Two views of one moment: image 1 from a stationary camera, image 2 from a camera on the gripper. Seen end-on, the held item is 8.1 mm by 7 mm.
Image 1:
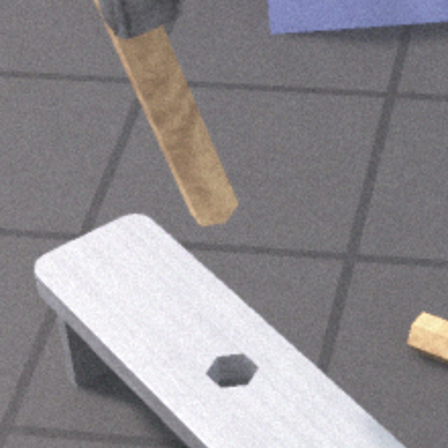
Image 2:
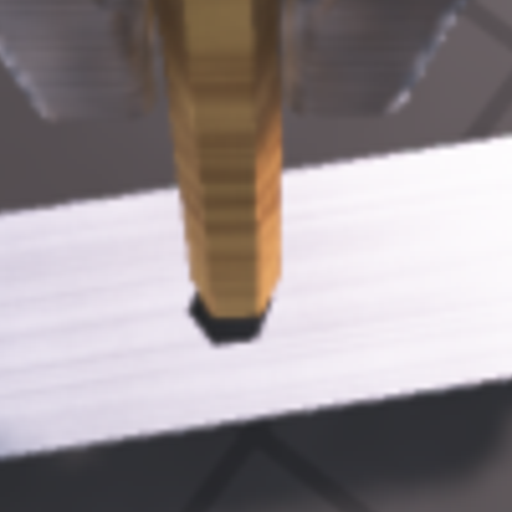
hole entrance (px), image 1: (232, 370)
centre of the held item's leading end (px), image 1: (214, 209)
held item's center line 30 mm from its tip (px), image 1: (157, 78)
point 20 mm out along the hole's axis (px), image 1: (222, 283)
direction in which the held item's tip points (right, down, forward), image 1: [0.29, 0.63, 0.72]
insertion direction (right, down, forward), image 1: [0.08, 0.75, 0.65]
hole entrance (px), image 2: (230, 305)
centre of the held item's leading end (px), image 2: (235, 279)
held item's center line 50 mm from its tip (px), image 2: (221, 33)
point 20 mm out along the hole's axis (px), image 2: (233, 291)
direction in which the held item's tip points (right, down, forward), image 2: [0.03, 0.43, 0.90]
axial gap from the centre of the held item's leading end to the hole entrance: 35.9 mm
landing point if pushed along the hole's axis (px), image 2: (229, 305)
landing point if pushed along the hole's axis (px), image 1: (232, 370)
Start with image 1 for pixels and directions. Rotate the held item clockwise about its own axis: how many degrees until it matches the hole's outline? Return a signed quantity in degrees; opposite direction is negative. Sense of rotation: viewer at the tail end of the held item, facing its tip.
-7.8
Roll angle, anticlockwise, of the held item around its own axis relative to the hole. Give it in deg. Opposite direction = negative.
-7.8
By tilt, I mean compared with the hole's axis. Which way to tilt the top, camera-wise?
Away from the camera.
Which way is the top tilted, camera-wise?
Toward the camera.
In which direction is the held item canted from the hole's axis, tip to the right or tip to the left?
right
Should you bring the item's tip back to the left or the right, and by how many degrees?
The left, 12.4°
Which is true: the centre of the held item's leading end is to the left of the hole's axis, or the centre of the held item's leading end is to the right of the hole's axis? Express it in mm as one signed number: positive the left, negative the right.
0.0
